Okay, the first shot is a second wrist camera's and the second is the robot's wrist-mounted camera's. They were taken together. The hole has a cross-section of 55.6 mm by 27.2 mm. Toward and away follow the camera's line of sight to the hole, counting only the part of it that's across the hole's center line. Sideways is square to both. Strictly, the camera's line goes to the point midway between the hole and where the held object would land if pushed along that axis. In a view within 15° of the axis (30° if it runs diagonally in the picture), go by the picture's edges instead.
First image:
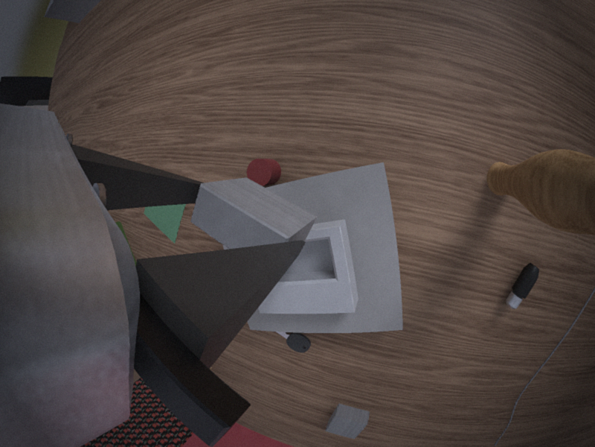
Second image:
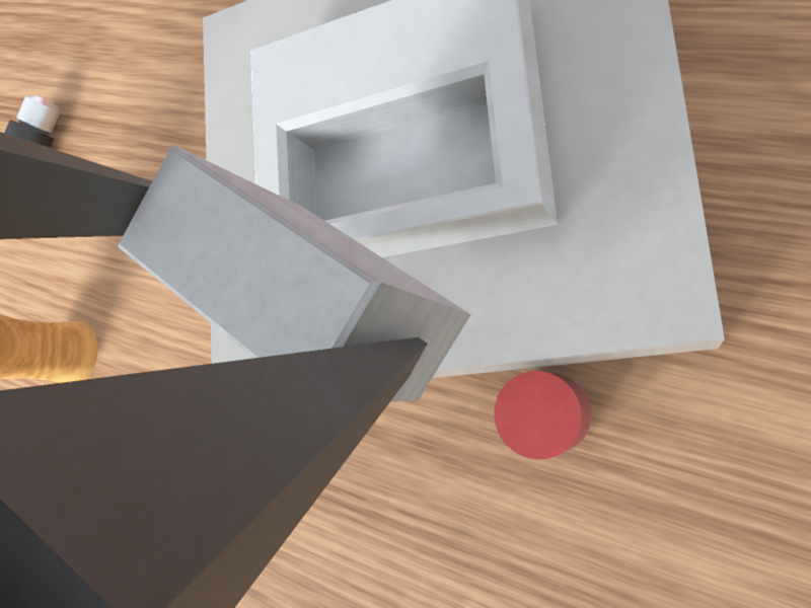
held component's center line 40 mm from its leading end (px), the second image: (244, 265)
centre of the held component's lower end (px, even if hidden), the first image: (273, 211)
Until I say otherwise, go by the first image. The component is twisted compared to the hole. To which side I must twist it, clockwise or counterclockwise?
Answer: Counterclockwise
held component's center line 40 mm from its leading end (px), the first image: (236, 227)
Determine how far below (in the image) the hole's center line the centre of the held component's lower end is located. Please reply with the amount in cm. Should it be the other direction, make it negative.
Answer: -3.75
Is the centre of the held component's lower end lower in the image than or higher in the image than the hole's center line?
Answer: higher
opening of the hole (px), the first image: (291, 264)
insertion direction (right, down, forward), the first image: [0.34, -0.24, 0.91]
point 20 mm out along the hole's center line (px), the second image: (339, 120)
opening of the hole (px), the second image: (379, 152)
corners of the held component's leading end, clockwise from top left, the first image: (247, 179), (315, 216), (301, 244), (237, 206)
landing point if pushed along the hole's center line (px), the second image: (381, 304)
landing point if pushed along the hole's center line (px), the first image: (281, 208)
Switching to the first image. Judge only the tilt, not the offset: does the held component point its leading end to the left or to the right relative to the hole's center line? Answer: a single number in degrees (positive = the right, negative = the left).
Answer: -1
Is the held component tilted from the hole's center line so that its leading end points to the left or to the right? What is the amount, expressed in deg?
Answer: left, 1 deg
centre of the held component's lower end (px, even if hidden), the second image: (358, 298)
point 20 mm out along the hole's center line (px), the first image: (279, 276)
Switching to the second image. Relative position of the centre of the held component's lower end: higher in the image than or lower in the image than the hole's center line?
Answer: lower
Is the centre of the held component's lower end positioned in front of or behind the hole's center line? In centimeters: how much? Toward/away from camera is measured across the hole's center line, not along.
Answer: in front, 2.05 cm
